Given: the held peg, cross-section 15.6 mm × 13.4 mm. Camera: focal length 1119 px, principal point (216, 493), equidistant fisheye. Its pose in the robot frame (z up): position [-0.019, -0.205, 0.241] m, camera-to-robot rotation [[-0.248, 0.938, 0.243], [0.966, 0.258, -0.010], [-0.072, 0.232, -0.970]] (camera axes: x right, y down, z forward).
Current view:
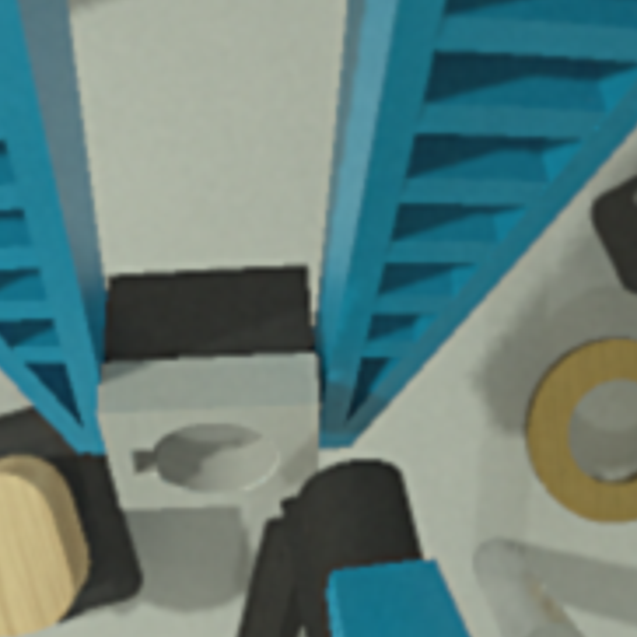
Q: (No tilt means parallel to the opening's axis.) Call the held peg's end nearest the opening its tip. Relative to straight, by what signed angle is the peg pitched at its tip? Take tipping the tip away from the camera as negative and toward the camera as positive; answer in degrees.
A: +2.9°

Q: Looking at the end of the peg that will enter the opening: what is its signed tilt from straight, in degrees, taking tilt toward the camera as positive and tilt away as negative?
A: 2.9°

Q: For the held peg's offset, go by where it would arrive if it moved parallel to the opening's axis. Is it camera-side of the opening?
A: No.

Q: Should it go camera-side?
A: Yes.

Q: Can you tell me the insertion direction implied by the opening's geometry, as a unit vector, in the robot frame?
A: [-0.66, -0.23, -0.71]

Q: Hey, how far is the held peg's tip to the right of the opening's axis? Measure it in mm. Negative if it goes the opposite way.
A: 16.7

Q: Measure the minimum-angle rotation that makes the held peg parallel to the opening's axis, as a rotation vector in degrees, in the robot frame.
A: [6, -1, -5]

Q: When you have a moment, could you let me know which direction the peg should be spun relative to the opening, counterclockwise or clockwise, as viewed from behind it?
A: Clockwise

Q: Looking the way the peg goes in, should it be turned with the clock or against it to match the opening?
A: With it

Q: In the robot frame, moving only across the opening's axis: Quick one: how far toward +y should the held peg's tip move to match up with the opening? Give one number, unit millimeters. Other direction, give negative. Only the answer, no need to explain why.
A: -16.6

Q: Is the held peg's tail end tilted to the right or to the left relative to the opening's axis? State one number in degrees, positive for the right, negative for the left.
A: 7.5

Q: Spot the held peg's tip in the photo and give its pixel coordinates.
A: (350, 484)

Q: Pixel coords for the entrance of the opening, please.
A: (213, 460)

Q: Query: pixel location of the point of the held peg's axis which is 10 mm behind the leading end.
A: (366, 556)

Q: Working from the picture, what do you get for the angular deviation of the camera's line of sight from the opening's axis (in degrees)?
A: 56.2°

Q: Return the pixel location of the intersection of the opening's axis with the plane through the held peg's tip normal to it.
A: (213, 473)

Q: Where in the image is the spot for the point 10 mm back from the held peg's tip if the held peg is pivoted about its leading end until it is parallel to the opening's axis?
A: (355, 555)

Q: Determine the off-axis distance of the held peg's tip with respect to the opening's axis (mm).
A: 17.1 mm
